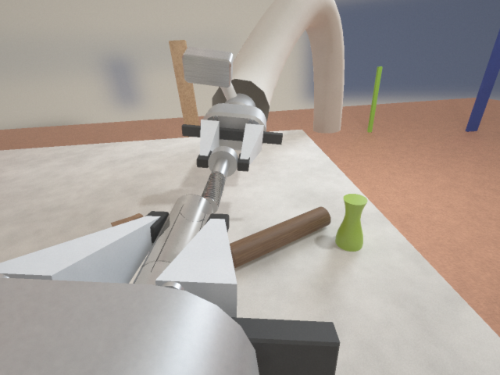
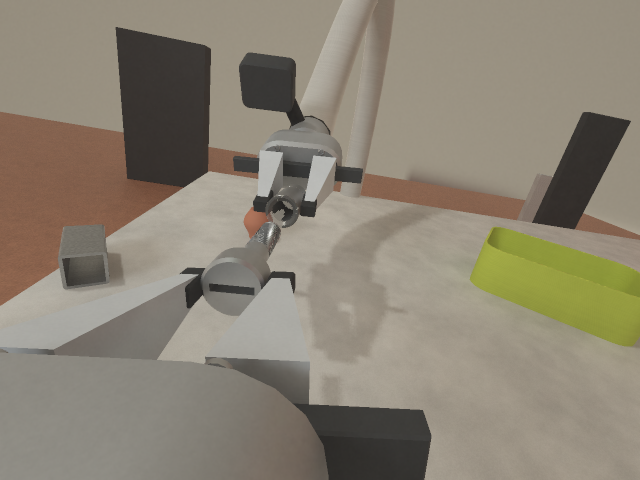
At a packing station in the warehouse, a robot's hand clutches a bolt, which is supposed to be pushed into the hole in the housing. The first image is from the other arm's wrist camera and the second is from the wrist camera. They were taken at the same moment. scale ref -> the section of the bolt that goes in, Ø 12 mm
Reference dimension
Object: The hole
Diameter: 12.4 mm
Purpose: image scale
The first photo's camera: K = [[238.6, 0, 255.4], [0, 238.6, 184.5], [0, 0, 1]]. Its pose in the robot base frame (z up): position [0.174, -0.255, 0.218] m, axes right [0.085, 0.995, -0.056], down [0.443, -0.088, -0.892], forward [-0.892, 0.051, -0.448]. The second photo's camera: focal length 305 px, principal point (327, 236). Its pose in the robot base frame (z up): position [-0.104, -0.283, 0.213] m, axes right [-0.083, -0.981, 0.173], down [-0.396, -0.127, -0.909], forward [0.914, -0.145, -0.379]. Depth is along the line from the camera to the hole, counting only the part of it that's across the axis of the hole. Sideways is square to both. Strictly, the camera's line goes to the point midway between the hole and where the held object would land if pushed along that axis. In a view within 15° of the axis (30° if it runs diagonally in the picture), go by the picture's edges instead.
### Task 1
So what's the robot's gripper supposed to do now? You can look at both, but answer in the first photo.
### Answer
Swing the bolt's back end 2° nearer to the camera, pivoting on its tip. Shift the bolt 6.4 mm to the left and 6.9 mm nearer to the camera. Then guide it straight in.
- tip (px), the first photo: (207, 206)
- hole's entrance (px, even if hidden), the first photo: (194, 209)
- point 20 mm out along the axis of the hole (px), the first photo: (202, 187)
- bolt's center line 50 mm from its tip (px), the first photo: (221, 167)
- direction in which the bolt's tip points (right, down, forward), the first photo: [-0.03, 0.51, -0.86]
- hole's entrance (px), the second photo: (282, 211)
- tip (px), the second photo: (270, 231)
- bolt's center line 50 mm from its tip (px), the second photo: (245, 268)
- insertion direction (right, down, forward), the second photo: [0.02, -0.28, 0.96]
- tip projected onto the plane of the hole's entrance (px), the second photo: (275, 225)
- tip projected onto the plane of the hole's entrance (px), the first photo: (202, 222)
